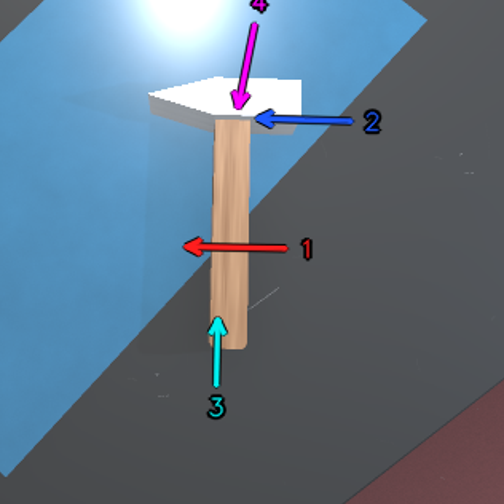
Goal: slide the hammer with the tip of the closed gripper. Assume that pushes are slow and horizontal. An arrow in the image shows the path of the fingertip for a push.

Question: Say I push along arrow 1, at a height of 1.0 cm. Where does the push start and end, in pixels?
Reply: From [285, 248] to [186, 246]

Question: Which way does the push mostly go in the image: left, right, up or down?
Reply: left

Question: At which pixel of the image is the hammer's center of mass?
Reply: [236, 118]

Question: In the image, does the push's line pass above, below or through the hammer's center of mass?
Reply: Below it

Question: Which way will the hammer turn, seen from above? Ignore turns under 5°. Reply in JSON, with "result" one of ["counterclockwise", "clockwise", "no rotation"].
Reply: {"result": "clockwise"}
